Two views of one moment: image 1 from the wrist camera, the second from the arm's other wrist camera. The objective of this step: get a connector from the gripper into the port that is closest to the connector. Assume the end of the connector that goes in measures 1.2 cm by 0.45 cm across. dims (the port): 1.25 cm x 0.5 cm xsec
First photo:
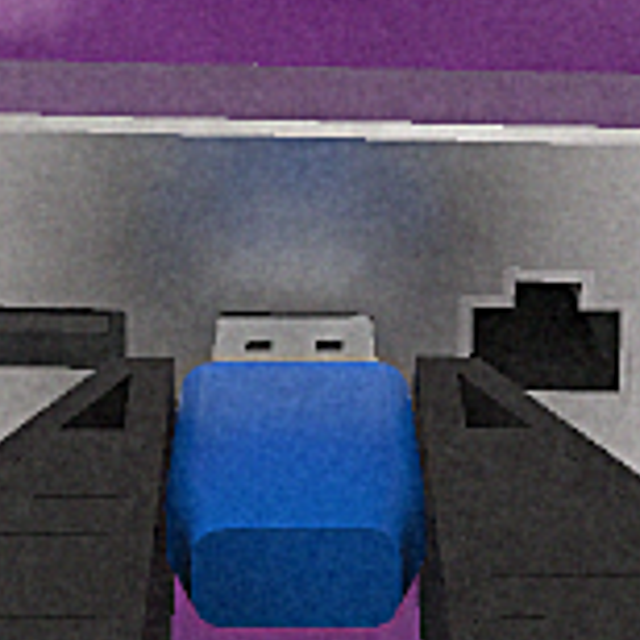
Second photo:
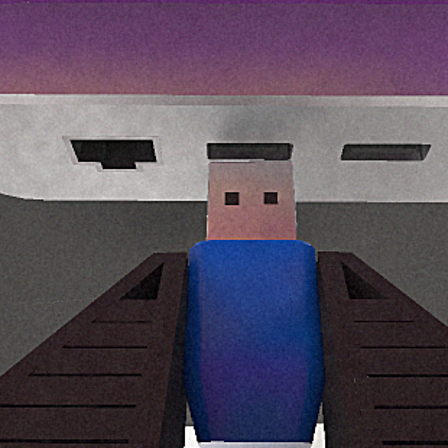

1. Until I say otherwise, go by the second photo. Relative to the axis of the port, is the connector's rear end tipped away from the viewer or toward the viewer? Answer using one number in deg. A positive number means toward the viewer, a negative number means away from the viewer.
0
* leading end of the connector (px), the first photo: (294, 343)
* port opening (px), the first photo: (296, 343)
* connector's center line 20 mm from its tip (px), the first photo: (295, 468)
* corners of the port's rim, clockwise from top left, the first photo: (217, 311), (375, 315), (374, 376), (216, 372)
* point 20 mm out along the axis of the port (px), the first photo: (297, 466)
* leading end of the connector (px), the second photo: (250, 168)
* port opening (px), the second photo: (249, 151)
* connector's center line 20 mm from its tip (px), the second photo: (252, 315)
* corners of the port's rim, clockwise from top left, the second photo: (206, 142), (293, 143), (291, 160), (207, 159)
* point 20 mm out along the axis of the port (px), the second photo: (251, 295)
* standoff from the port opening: 2 mm
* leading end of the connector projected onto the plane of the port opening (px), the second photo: (250, 154)
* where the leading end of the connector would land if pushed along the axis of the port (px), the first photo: (294, 332)
